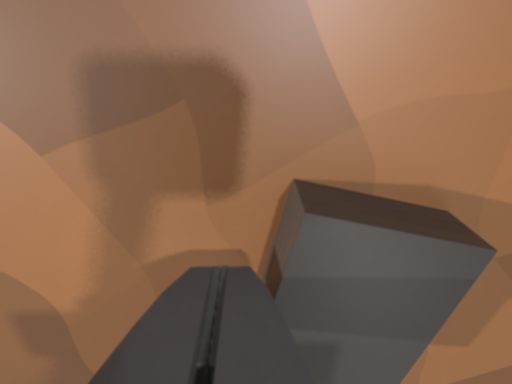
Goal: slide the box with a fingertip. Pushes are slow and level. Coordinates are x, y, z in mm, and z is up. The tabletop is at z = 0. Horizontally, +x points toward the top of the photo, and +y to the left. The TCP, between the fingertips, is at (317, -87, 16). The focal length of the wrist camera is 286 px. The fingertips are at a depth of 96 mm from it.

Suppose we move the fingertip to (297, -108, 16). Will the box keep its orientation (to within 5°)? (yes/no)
no
